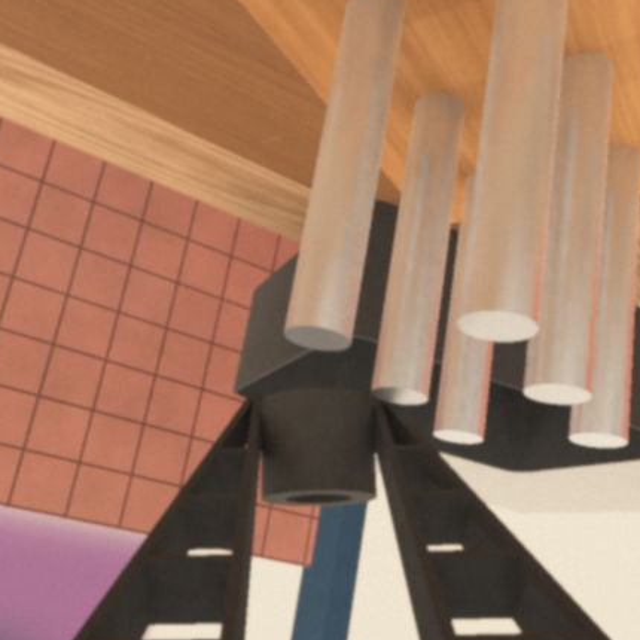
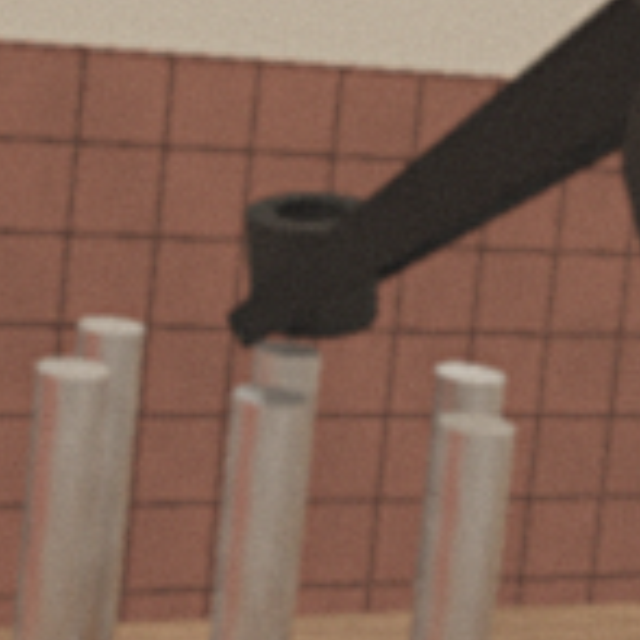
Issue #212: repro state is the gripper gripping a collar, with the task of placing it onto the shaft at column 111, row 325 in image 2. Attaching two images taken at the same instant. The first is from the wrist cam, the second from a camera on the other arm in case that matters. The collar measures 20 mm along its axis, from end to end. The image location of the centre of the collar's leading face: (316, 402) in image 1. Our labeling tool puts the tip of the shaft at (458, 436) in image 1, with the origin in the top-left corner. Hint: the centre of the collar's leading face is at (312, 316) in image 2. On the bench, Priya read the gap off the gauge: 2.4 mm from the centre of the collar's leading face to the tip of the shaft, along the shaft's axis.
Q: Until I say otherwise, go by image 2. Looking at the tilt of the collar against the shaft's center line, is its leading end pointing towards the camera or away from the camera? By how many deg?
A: away, 9 degrees
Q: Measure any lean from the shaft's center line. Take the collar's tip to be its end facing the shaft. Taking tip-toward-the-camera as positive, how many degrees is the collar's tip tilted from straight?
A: -9 degrees
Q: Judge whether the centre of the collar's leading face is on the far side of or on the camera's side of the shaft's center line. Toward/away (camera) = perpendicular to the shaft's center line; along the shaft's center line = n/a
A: far side
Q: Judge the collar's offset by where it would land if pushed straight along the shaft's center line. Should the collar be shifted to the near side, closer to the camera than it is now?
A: Yes
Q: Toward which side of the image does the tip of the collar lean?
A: Right
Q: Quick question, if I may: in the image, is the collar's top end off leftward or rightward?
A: It is off 7° leftward.
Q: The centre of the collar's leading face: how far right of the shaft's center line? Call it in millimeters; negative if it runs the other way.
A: +36
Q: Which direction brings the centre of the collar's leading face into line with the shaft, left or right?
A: left
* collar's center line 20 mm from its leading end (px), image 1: (319, 496)
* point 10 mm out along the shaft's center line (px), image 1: (453, 478)
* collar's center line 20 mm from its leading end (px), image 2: (311, 212)
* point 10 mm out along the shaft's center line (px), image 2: (116, 270)
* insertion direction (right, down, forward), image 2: [-0.09, 0.99, 0.06]
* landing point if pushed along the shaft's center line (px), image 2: (311, 329)
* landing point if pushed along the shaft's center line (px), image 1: (318, 392)
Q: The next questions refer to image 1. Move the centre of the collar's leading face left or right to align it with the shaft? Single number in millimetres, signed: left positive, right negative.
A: -32
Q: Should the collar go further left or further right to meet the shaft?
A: right
